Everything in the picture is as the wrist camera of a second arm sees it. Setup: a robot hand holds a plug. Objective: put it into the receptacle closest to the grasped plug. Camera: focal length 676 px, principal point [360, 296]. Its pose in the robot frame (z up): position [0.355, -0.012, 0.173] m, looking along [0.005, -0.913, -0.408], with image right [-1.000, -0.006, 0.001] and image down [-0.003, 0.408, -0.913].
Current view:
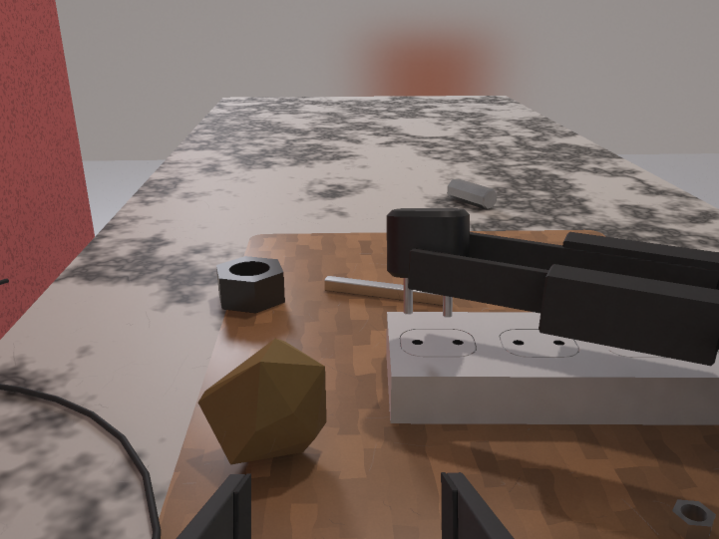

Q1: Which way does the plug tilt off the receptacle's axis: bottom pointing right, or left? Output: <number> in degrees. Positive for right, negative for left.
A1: 2.5

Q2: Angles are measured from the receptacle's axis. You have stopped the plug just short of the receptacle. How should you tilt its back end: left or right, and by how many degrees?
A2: Right, 2.5°

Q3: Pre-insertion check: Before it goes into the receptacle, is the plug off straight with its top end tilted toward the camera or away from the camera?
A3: Its top end is tilted 13.0° away from the camera.

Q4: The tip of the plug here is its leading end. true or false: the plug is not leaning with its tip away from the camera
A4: true

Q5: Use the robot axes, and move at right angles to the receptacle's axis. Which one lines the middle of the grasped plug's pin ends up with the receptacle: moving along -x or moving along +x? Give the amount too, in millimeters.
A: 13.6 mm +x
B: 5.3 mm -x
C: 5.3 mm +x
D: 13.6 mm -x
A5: B

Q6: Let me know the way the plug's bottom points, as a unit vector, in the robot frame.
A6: [-0.02, 0.23, -0.97]

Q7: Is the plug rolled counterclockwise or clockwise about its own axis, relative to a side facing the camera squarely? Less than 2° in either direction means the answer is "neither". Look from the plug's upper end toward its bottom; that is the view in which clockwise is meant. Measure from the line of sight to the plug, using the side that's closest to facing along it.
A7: Clockwise

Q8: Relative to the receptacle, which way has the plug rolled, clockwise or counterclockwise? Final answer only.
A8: Clockwise

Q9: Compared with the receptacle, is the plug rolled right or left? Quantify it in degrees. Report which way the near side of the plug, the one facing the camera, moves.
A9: Left, 23.3°

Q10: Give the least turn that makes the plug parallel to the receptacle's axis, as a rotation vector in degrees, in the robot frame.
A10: [-13, -1, 0]

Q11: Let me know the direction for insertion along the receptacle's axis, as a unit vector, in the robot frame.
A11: [0.00, 0.00, -1.00]
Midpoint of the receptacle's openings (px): [437, 342]
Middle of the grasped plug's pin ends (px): [427, 315]
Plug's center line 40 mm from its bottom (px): [427, 228]
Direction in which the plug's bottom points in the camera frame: [0.02, 0.98, 0.19]
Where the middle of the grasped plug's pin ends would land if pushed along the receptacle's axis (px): [426, 342]
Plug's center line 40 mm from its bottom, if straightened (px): [431, 232]
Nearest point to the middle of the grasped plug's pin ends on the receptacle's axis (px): [439, 314]
